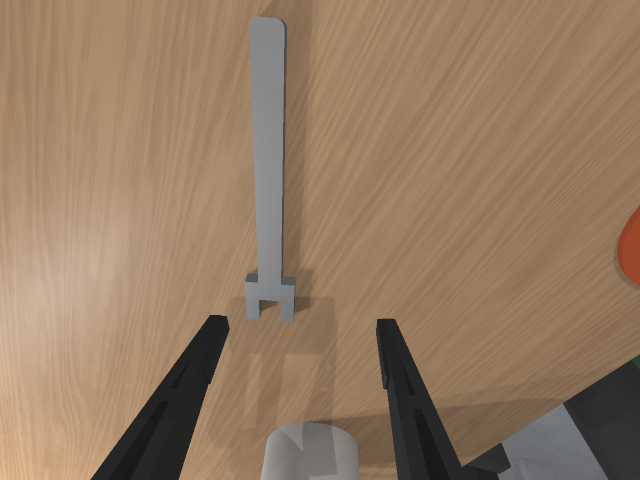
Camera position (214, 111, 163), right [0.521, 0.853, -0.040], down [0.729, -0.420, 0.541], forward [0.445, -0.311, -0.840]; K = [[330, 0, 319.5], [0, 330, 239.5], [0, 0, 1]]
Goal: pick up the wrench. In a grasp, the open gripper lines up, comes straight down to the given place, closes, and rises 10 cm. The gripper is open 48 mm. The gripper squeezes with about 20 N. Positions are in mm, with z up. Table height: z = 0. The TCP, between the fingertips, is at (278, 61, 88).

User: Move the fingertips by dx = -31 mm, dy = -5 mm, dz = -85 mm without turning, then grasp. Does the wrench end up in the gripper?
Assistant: Yes
